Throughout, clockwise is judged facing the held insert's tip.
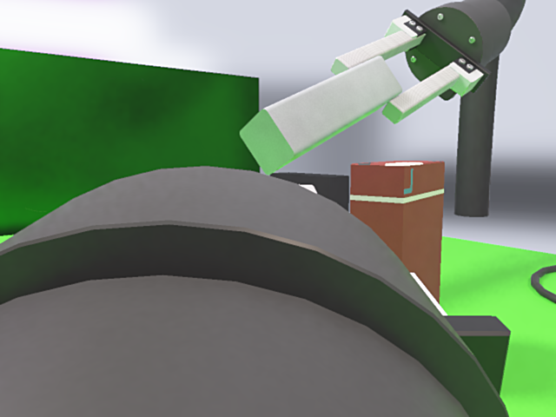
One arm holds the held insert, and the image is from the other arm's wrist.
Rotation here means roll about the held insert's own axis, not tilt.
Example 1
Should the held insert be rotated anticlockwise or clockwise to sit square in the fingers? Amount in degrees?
Anticlockwise, 20°
